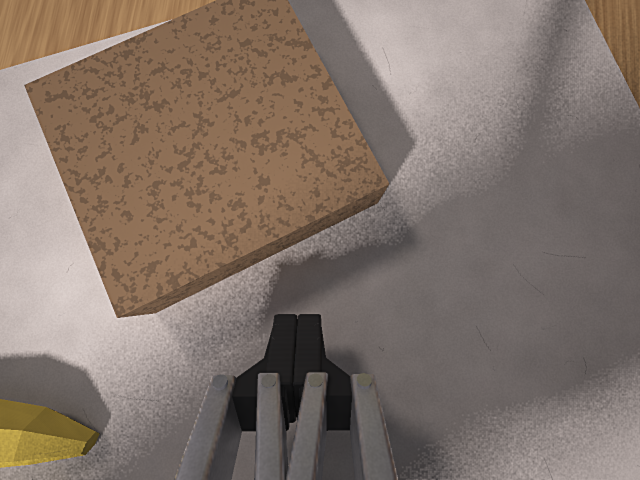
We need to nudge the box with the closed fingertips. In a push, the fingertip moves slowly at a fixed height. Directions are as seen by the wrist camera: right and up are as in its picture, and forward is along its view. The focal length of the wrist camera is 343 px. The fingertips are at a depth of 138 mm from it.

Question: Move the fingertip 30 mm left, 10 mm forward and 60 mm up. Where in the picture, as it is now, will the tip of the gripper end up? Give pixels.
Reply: (229, 188)

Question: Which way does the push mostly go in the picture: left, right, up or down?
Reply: up

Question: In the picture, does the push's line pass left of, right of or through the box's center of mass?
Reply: Through it

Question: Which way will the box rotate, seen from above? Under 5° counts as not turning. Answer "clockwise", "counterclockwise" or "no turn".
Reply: no turn

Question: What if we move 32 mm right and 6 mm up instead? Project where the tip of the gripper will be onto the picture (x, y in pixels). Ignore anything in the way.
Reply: (380, 318)
